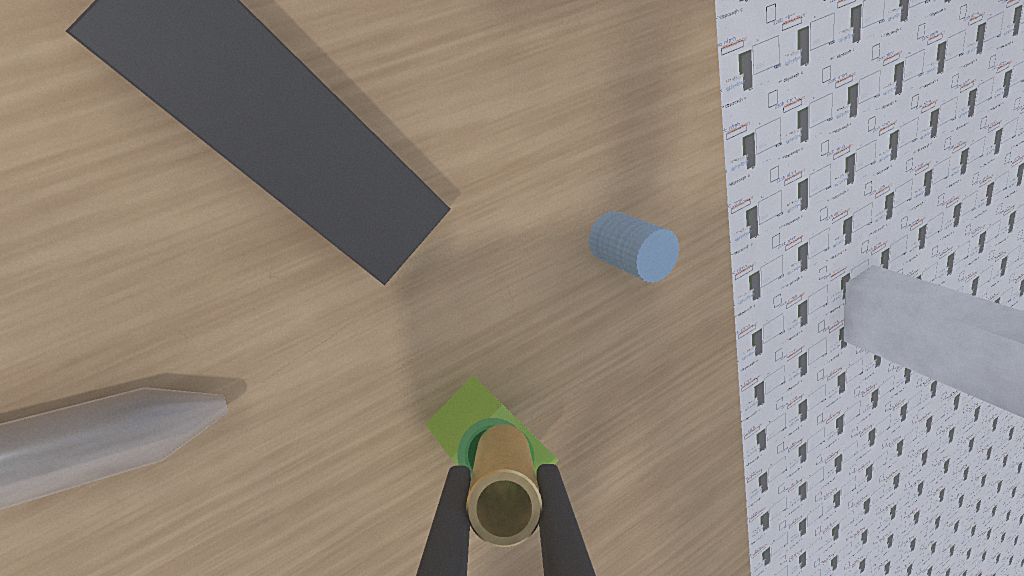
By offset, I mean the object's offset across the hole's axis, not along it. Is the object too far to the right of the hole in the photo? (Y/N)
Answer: Y

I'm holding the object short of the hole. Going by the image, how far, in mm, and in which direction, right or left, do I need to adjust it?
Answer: 5.1 mm, left

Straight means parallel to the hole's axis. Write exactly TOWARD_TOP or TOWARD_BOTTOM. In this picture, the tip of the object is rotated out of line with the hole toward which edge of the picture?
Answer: TOWARD_TOP

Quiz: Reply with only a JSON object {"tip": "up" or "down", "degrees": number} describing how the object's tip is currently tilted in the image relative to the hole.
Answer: {"tip": "up", "degrees": 15}

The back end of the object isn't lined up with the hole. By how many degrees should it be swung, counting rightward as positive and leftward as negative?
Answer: -8°

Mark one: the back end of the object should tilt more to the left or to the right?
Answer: left
